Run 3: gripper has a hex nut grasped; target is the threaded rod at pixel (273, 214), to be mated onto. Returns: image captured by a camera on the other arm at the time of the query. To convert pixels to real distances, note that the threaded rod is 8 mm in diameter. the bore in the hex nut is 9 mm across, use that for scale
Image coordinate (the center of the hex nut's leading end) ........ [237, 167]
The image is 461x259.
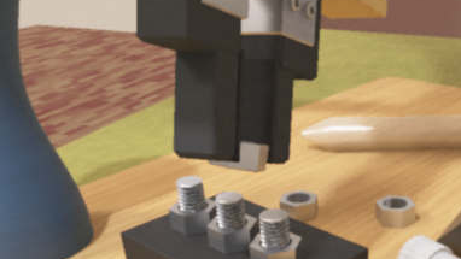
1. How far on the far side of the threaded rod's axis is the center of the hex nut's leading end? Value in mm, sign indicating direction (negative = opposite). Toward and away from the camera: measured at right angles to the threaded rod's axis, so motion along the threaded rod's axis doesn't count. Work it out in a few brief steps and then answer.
Leading end at [237, 167], threaded rod at [273, 214]
Gap along the axis ≈ 14.2 mm
Pushed straight on, it lands at [242, 217]
Its miss has a component of 0.8 px to the near side
Scale that way ≈ 1.6 px/mm
Offset = 0.8 / 1.6 = 0.5 mm
So: -0.5

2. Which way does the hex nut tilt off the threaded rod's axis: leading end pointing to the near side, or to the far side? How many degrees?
Near side, 17°

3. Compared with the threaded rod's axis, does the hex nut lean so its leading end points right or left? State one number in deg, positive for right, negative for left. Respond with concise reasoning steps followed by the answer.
Leading end at [237, 167]
10 mm back along its center line: [241, 128]
If it were straight, that would be at [233, 130]
The difference has a component of 8.6 px right
At about 4.06 px/mm, that's 8.6 / 4.06 = 2.1 mm
Its top leans asin(2.1 / 10) = 12° that way, so its leading end points left
So: -12
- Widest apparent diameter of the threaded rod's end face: 29 px
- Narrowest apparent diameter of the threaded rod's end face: 12 px
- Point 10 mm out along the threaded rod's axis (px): [270, 180]
